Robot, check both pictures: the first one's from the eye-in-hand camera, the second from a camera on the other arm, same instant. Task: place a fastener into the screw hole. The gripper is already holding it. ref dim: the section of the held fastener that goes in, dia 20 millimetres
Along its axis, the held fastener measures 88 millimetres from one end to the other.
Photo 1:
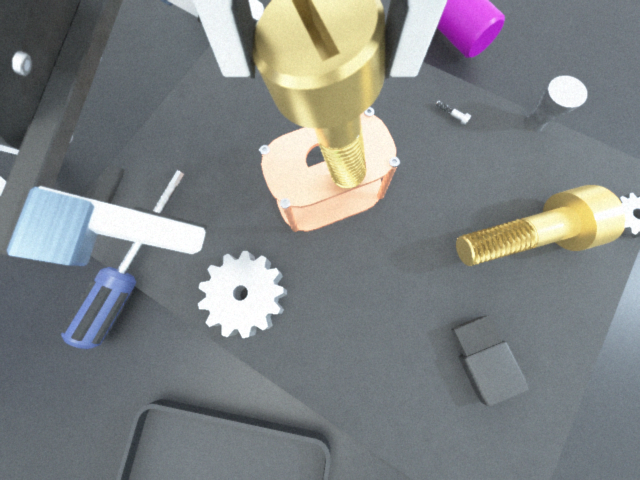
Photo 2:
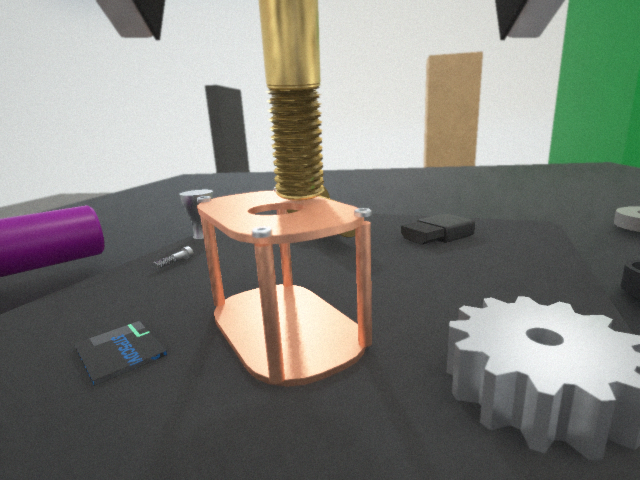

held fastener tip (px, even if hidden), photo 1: (348, 172)
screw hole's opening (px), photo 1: (323, 158)
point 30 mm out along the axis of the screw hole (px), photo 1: (322, 125)
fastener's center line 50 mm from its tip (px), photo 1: (334, 113)
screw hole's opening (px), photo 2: (276, 208)
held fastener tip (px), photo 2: (300, 192)
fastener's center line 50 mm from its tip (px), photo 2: (291, 53)
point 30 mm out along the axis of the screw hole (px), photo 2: (268, 122)
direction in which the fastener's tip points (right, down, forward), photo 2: [0.02, 0.89, 0.45]
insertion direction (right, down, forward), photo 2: [0.05, 0.95, 0.30]
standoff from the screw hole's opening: 2.9 mm
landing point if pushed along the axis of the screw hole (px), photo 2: (300, 199)
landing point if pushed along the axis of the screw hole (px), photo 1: (348, 174)
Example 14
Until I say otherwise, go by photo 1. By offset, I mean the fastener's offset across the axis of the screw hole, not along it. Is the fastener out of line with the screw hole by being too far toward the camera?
Yes
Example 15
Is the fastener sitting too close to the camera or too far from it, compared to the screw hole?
Too close
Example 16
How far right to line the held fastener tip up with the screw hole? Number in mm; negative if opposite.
-14.2
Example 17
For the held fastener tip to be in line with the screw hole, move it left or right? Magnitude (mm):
left, 14.2 mm
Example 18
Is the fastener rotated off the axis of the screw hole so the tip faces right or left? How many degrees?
right, 9°
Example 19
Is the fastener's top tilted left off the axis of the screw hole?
yes
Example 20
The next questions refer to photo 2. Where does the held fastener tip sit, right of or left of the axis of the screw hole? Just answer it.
right
